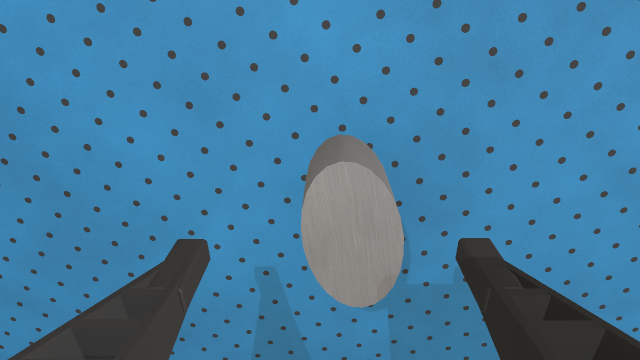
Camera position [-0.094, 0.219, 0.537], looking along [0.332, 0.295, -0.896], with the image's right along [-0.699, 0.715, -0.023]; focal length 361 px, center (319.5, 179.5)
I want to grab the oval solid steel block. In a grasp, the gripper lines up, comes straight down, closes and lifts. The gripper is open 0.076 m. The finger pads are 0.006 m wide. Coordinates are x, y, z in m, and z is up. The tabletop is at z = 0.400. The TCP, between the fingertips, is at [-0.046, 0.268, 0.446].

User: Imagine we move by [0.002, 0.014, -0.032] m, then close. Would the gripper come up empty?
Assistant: No.

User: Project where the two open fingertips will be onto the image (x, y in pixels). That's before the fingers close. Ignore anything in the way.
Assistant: [257, 223] and [448, 222]

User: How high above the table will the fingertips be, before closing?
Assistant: 0.015 m

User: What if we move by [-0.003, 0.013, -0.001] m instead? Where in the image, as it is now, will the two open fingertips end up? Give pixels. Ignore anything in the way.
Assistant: [250, 265] and [489, 265]
